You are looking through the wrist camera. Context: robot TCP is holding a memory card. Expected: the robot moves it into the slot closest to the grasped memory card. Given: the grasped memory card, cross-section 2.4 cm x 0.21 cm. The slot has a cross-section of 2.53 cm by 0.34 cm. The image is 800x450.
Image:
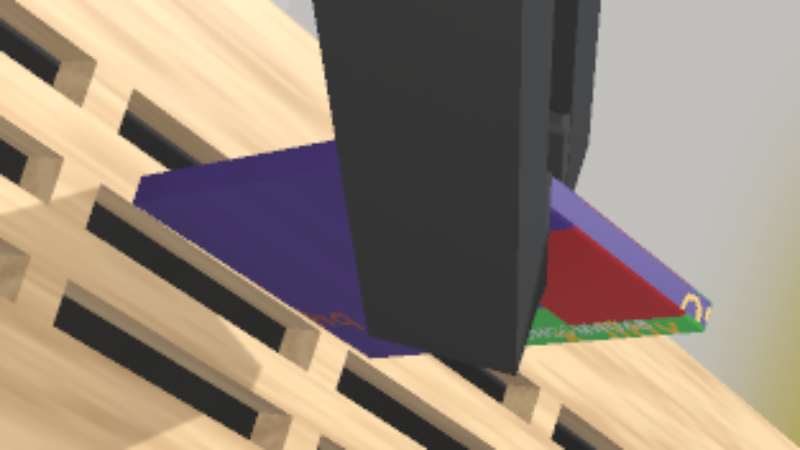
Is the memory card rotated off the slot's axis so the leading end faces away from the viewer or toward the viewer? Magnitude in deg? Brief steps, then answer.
If it were straight, the memory card would be seen about 47° from end-on
It's seen about 41° from end-on
Its back end leans 47 - 41 = 6° toward the viewer, so its leading end points away from the viewer
=> 6 deg away
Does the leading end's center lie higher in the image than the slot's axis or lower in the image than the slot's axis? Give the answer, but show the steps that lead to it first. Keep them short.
Leading end at (259, 272), slot at (210, 283)
Gap along the axis ≈ 3.3 mm
Pushed straight in, it lands at (225, 269)
Its miss has a component of 15.0 px toward the top of the picture
Scale that way ≈ 14.08 px/mm
Offset = 15.0 / 14.08 = 1.1 mm
=> Higher
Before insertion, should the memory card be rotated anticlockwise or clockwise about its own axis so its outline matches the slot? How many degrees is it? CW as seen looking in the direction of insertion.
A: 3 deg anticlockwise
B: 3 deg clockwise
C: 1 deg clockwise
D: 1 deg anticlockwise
A
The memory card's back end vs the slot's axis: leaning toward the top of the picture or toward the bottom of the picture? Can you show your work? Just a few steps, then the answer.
Leading end at (259, 272)
30 mm back along its center line: (574, 231)
If it were straight, that would be at (606, 297)
The difference has a component of 62.8 px toward the top of the picture
At about 16.35 px/mm, that's 62.8 / 16.35 = 3.8 mm
Its back end leans asin(3.8 / 30) = 7° that way, so its leading end points toward the bottom of the picture
=> Up
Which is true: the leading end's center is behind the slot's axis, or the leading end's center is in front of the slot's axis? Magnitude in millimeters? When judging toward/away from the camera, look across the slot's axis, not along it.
1.5 mm behind
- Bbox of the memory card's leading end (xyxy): [130, 176, 376, 358]
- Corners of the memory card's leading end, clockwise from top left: (139, 176), (376, 333), (368, 358), (130, 204)
